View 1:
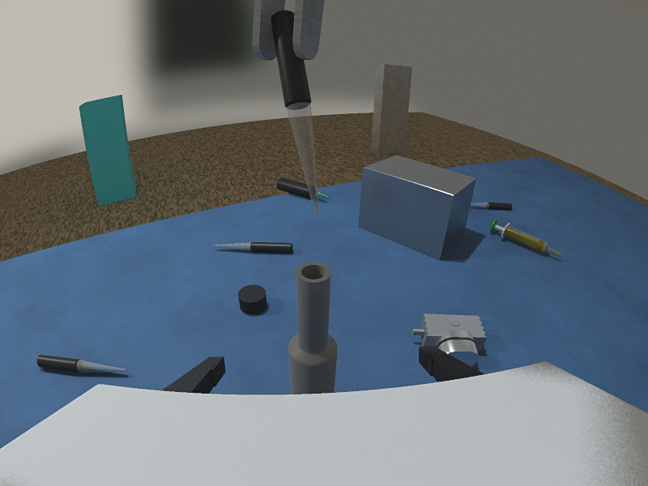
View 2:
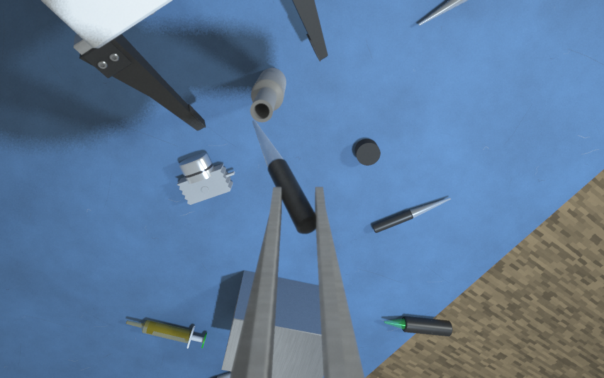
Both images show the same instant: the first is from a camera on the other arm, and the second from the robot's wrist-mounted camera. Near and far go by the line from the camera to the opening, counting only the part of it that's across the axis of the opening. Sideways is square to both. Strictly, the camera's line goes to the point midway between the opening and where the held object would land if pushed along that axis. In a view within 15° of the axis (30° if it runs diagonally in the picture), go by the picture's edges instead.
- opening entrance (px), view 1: (313, 271)
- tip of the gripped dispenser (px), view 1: (317, 212)
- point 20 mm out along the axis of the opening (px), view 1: (314, 224)
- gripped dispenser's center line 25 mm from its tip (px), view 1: (304, 140)
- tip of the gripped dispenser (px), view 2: (253, 121)
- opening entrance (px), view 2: (261, 111)
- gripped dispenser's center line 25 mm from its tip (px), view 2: (268, 149)
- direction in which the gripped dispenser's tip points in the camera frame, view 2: [-0.36, -0.65, 0.67]
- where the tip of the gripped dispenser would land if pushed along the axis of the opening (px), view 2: (258, 109)
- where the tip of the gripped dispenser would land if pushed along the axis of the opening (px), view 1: (316, 274)
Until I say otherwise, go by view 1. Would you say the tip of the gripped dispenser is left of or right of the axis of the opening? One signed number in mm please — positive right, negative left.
1.0
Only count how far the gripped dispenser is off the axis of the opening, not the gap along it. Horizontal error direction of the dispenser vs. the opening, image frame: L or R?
R
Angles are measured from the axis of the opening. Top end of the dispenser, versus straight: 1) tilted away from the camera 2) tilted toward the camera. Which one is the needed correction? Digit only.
2
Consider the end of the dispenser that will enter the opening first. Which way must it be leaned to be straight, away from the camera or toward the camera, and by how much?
Away from the camera, 26°
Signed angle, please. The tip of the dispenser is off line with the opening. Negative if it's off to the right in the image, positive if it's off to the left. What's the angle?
-11°
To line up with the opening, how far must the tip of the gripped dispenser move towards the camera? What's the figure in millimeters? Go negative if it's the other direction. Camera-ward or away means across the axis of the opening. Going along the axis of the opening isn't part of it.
-1.6
